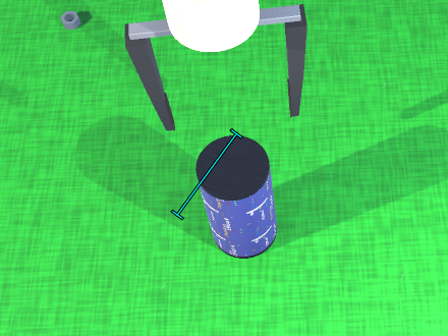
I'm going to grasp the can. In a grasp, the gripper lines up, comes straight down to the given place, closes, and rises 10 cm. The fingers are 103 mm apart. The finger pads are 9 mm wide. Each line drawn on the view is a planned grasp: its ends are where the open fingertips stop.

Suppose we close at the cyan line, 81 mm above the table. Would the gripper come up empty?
Yes
